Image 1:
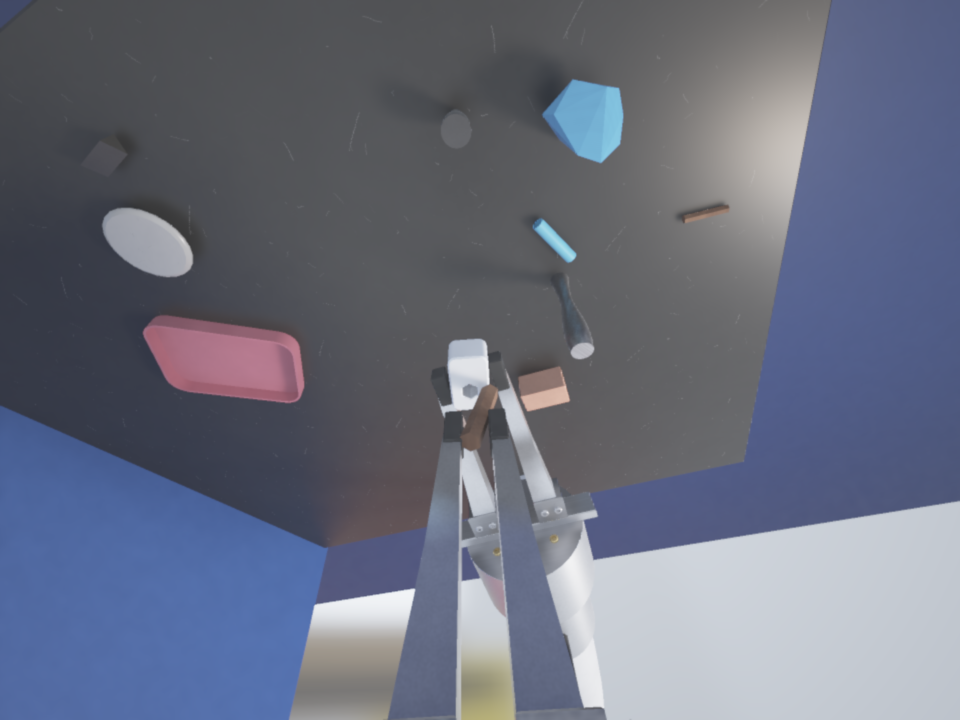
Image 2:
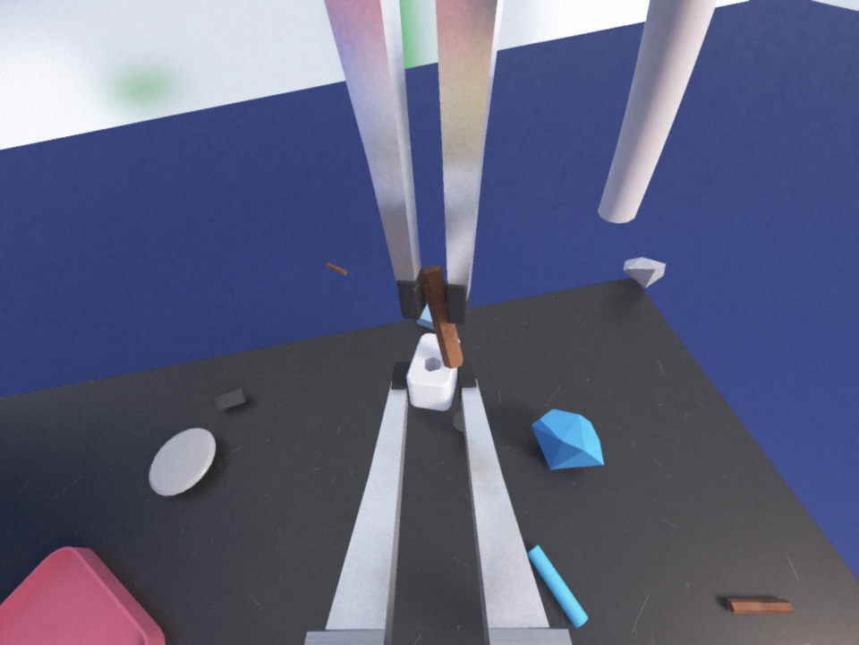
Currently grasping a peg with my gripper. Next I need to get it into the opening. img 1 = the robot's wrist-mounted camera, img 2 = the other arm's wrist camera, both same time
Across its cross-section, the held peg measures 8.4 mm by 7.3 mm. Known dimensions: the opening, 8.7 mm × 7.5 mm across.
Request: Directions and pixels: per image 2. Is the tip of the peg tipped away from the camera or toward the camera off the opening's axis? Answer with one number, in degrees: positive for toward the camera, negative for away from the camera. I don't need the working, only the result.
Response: 14
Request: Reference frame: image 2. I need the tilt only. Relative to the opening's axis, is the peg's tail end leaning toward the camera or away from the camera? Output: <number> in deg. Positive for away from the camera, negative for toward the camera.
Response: 14
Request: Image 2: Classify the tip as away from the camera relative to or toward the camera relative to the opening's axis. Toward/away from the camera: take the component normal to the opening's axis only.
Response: Toward
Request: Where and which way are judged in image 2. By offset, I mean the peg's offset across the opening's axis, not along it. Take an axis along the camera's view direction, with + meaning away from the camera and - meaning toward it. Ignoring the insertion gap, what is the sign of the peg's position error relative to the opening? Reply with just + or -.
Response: -
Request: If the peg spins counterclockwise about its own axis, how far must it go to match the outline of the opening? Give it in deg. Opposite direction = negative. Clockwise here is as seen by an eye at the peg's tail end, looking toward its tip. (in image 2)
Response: 1
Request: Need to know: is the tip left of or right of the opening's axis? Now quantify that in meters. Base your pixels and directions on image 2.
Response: Right, 0.0091 m
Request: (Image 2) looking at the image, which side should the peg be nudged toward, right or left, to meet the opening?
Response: left
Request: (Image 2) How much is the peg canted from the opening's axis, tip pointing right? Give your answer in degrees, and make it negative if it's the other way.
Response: 10
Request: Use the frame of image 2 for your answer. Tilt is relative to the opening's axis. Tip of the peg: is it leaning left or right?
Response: Right.
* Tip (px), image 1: (489, 391)
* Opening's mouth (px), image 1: (469, 391)
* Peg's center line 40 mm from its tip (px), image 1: (470, 440)
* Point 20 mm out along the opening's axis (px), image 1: (470, 420)
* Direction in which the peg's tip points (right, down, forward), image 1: [0.20, -0.37, 0.91]
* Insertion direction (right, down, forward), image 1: [-0.04, -0.54, 0.84]
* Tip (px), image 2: (453, 363)
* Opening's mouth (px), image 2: (431, 363)
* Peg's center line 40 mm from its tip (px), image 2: (430, 272)
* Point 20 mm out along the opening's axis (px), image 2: (428, 327)
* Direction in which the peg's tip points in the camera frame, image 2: [0.24, 0.87, 0.42]
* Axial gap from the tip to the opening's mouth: 0.0016 m
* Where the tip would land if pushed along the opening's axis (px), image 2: (453, 365)
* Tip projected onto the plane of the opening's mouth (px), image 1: (489, 389)
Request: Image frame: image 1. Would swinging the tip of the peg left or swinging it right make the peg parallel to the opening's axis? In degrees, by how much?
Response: Left, 13°
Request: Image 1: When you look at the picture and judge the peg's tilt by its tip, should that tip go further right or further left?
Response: The tip should go further left.
